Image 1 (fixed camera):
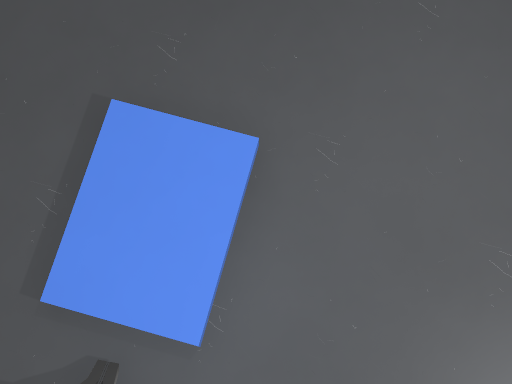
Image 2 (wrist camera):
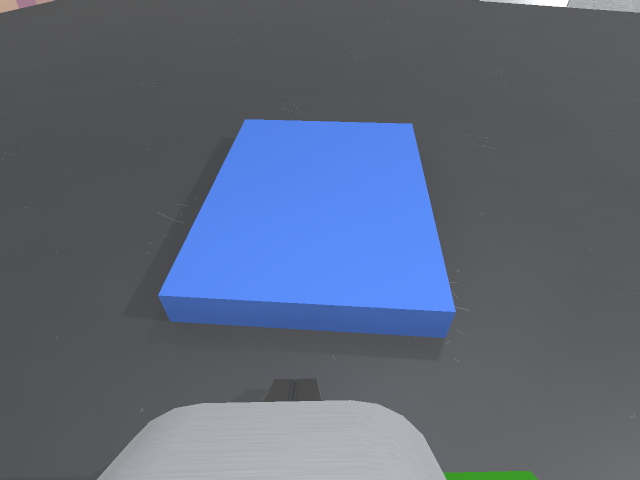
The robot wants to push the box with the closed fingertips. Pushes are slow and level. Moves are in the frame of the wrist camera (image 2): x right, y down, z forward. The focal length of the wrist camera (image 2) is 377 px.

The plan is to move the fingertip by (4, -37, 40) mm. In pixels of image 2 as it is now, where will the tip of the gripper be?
(307, 291)

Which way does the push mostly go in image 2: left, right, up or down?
up

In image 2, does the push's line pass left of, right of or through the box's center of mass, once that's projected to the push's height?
Through it

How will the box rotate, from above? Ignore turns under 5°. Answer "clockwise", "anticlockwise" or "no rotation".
no rotation

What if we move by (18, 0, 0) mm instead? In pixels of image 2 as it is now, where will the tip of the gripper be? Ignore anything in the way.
(339, 392)

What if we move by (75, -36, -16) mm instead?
(492, 313)

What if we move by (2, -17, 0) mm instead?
(299, 350)

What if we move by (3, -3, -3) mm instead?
(301, 387)
